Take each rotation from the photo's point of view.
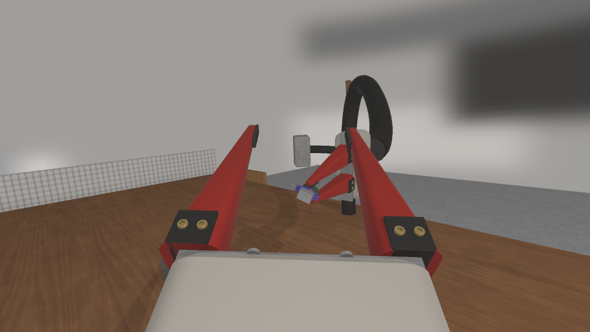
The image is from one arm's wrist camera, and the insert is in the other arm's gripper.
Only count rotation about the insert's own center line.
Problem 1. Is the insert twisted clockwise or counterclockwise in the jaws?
Clockwise
